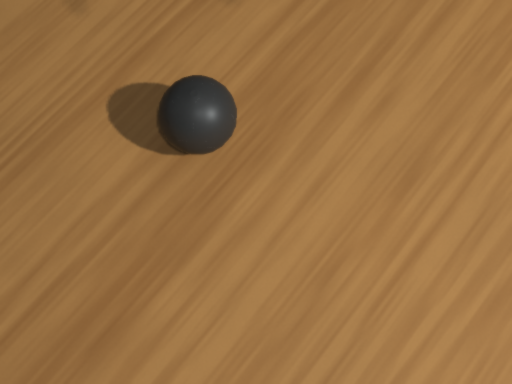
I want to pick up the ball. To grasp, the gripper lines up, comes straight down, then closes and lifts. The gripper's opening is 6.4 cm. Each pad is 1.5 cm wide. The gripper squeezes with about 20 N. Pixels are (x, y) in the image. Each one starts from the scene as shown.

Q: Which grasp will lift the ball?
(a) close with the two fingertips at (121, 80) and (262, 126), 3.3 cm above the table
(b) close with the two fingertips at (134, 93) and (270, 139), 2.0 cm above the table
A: (b)

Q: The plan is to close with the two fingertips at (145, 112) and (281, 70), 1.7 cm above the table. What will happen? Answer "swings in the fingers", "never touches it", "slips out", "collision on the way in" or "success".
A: success

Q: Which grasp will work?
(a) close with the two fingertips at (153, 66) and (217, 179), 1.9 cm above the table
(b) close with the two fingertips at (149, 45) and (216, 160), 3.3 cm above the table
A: (a)

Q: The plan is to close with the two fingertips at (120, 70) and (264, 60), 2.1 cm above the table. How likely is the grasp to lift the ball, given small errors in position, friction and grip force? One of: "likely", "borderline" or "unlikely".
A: unlikely

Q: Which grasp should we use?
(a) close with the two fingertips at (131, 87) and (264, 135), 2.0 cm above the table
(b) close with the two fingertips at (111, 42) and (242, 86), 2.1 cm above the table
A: (a)

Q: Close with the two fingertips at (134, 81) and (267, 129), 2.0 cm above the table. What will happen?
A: It's held firmly, and lifts cleanly.

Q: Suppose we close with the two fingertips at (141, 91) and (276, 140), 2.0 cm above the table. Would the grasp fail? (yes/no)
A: no
